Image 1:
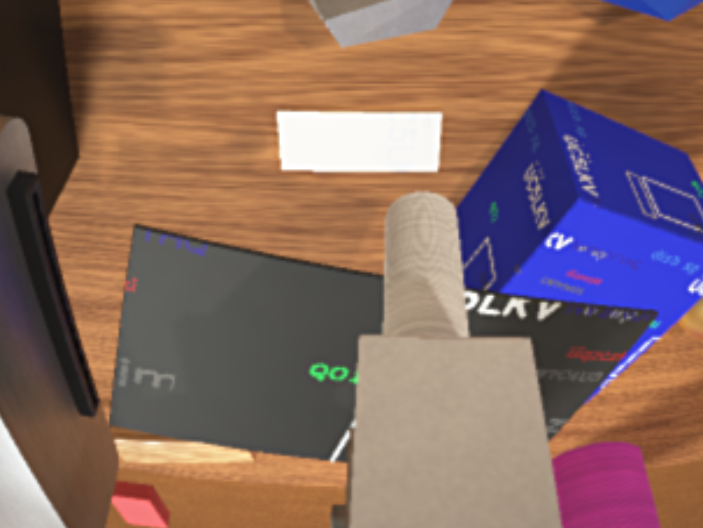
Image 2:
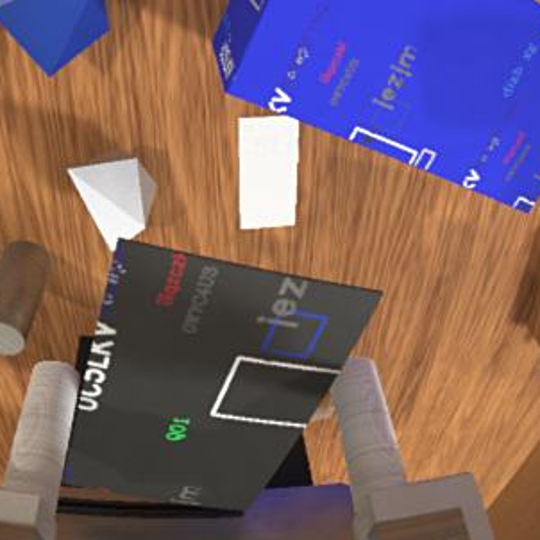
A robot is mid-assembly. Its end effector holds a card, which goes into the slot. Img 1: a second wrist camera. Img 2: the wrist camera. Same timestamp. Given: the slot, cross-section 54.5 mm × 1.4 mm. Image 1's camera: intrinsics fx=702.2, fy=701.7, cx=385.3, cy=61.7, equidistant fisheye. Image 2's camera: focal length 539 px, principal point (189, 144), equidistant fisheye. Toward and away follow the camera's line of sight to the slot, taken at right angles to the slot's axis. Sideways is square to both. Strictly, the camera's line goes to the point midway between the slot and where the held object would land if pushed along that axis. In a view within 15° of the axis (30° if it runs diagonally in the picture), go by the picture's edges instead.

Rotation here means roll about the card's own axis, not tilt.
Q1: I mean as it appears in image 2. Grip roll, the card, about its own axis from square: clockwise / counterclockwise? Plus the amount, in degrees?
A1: 1° counterclockwise
